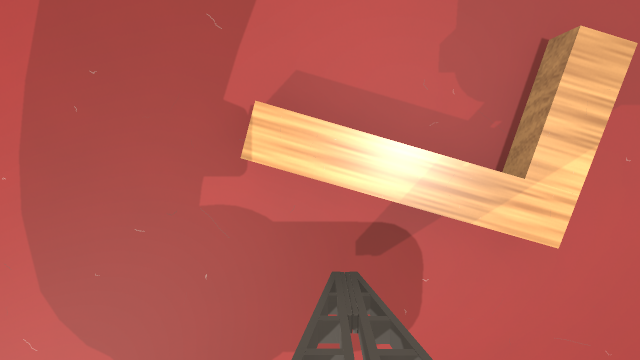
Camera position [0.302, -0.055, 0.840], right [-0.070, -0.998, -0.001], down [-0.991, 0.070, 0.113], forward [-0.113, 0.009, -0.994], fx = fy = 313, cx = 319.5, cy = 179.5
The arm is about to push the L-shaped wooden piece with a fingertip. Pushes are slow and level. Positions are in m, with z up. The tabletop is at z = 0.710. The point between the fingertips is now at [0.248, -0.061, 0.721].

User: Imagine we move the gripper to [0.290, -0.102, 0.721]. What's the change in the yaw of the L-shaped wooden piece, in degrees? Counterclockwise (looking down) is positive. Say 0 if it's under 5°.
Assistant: 0

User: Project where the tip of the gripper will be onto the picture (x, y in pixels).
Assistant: [446, 166]

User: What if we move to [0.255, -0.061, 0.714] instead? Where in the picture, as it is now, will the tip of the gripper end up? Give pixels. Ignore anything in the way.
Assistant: [342, 255]

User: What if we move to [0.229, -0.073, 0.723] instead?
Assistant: [377, 323]
